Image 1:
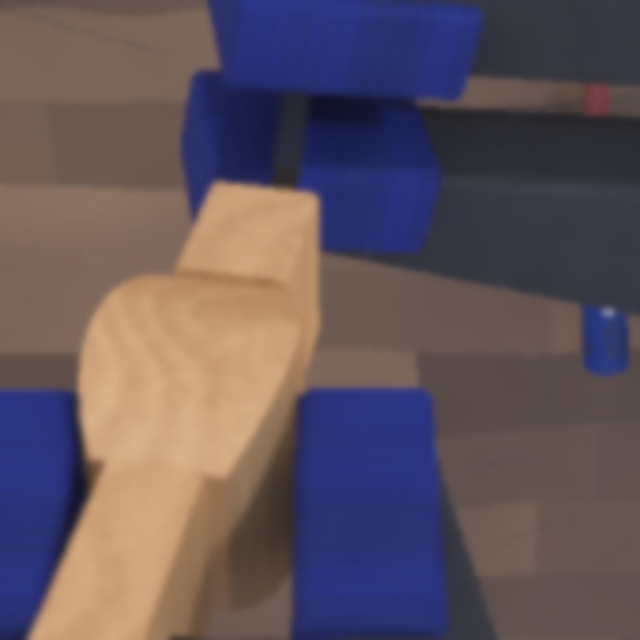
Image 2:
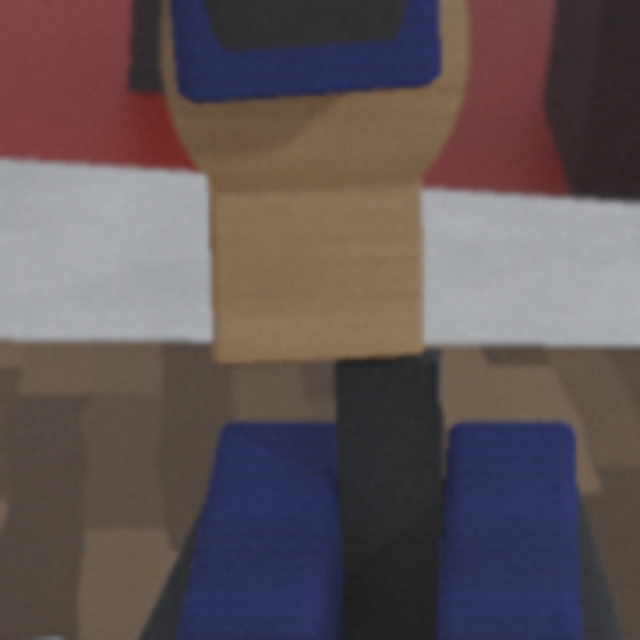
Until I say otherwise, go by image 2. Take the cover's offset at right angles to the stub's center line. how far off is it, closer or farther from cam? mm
farther, 1 mm
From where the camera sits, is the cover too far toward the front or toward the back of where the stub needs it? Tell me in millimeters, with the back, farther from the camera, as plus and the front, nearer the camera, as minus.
+1 mm
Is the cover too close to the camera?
No.
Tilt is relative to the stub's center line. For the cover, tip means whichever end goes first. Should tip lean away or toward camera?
away
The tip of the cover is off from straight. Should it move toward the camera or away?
away
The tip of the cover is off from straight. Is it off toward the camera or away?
toward
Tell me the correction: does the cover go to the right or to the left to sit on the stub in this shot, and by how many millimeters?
To the right, 4 millimeters
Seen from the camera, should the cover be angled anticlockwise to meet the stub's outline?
No
